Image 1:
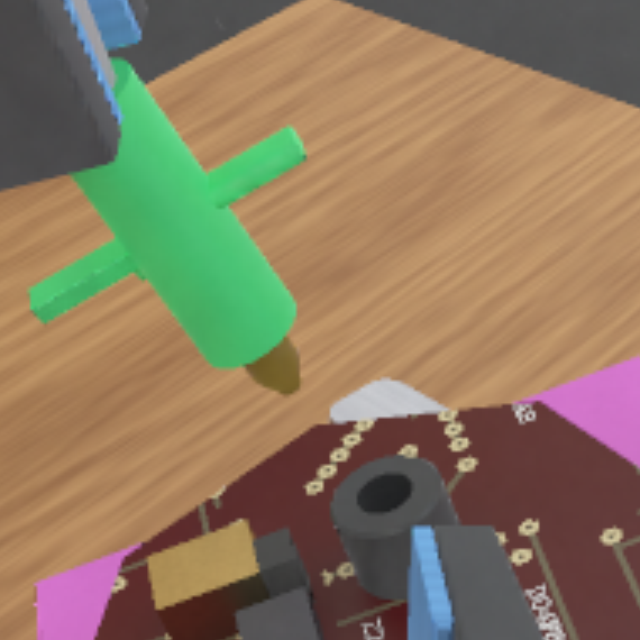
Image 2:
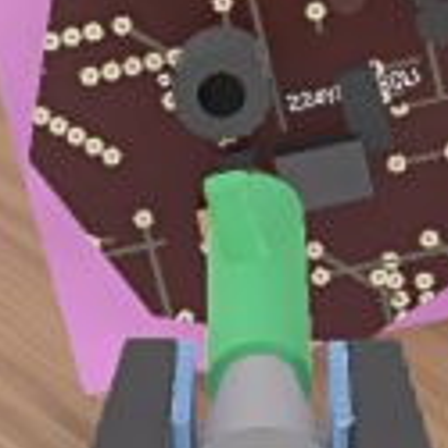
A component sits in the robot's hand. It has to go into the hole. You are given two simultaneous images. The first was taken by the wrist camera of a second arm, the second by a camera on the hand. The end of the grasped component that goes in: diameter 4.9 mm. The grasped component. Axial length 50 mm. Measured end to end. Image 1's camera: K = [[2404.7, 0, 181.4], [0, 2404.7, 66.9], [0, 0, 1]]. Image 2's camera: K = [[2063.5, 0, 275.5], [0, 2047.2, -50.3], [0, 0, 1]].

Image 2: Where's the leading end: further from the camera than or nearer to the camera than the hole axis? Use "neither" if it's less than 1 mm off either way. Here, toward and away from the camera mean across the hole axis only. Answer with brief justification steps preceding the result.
Image 2: leading end at (255, 176), hole at (221, 95)
Image 1: leading end at (291, 387), hole at (384, 493)
Let g be the gap along the axis, d the offset away from image 2's camera, and s the offset to the right in image 2
s ≈ 4.0 mm
In image 2 it looks 8.2 mm out along the axis: 0.31 g + 0.95 d - 0.03 s = 8.2
In image 1 it looks 11.8 mm out along the axis: 0.77 g + 0.2 d - 0.6 s = 11.8
Solving: g = 17.7 mm, d = 3.0 mm
So: Further
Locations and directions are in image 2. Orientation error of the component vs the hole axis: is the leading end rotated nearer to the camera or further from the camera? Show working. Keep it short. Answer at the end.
If it were straight, the component would be seen about 21° from end-on
It's seen about 31° from end-on
Its rear end leans 31 - 21 = 10° further from the camera, so its leading end points nearer to the camera
So: Nearer
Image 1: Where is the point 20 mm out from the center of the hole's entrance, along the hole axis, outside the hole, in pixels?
(317, 332)
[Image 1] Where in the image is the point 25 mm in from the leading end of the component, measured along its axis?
(147, 187)
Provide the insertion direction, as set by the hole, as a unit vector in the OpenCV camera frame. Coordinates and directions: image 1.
[0.34, 0.81, 0.47]
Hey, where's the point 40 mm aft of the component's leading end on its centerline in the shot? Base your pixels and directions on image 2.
(260, 416)
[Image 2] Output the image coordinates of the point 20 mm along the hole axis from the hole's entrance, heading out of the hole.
(217, 156)
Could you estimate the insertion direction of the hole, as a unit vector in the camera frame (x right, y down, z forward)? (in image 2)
[0.00, -0.25, 0.97]
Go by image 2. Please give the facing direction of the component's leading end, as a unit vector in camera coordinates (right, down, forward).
[-0.02, -0.42, 0.91]
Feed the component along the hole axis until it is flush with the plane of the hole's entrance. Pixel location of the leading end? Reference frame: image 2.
(256, 121)
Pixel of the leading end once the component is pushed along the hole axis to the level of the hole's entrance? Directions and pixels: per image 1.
(351, 527)
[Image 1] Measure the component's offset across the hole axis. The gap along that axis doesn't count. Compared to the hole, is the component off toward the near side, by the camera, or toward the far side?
Toward the near side, 2.8 mm.
